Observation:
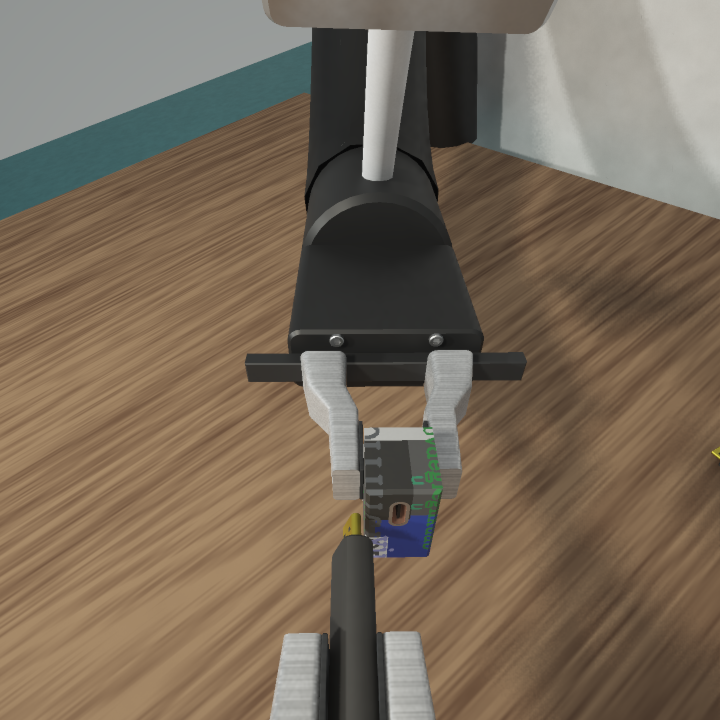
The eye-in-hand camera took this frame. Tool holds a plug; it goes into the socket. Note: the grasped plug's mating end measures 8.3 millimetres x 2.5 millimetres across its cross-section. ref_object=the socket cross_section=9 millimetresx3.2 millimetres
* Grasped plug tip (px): (351, 521)
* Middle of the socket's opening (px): (399, 514)
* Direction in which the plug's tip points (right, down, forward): [-0.02, -0.65, 0.76]
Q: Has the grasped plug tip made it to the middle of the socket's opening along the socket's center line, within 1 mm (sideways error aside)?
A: Yes
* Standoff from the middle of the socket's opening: 0.2 mm
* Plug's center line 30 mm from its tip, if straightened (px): (352, 658)
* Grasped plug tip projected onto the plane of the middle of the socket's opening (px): (351, 520)
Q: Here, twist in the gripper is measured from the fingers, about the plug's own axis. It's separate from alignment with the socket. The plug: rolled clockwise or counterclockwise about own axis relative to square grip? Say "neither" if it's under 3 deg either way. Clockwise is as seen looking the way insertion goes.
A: Clockwise
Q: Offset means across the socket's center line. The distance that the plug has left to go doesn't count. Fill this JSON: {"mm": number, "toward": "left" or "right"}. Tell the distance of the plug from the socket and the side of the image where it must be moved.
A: {"mm": 11.6, "toward": "right"}
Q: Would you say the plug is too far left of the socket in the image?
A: Yes
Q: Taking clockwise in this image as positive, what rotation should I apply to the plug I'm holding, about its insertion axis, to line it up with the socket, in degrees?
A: -19°
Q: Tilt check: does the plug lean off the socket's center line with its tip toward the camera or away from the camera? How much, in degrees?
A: 0 deg
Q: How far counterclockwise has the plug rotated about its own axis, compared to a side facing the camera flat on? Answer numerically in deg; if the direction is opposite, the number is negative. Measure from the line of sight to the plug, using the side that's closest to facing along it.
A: -19
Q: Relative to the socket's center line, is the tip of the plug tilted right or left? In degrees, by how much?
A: 0 deg
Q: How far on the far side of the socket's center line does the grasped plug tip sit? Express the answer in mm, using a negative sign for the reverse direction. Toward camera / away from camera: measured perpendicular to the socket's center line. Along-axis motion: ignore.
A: 2.0
